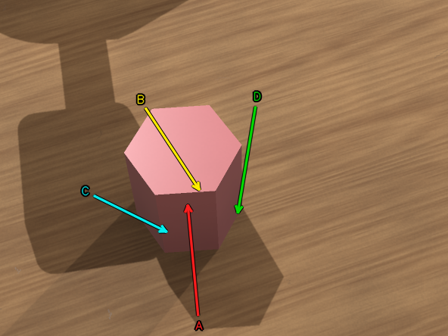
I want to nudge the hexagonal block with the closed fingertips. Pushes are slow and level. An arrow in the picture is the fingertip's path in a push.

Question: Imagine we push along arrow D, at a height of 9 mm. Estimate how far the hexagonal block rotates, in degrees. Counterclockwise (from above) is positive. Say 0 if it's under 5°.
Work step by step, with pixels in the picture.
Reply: The push goes from (255, 107) to (237, 212).
In the picture, it goes mostly down.
The center of mass is at (186, 181). Projected to the push's height, it's at (188, 198).
The push's line passes right of the center of mass.
Pushing down, right of the center of mass, turns it clockwise.
Answer: -26
